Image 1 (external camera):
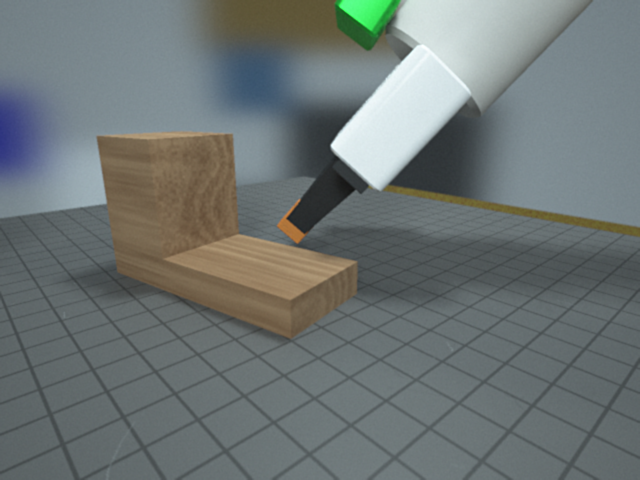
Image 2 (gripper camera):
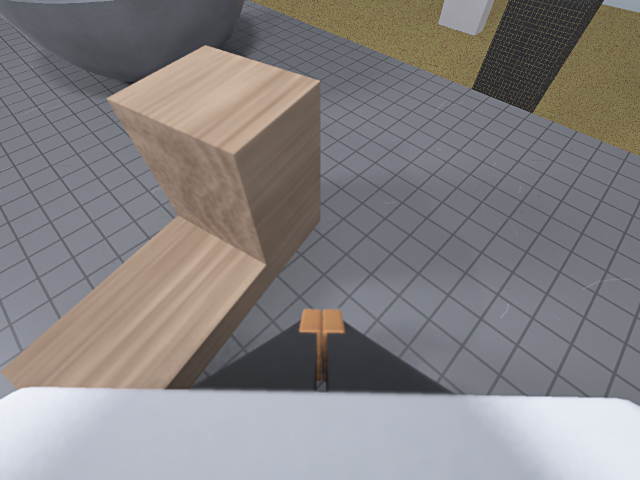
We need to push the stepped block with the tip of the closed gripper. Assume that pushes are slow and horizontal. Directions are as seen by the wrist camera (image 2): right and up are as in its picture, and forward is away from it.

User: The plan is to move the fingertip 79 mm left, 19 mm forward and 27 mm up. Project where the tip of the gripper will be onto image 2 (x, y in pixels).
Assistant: [145, 257]

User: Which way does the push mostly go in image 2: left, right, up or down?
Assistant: left

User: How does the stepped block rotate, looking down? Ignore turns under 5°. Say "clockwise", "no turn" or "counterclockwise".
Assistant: clockwise

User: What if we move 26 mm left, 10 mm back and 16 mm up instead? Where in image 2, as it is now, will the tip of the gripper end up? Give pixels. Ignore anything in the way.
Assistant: [248, 293]

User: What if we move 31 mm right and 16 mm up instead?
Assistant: [401, 289]

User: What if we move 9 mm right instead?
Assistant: [345, 331]
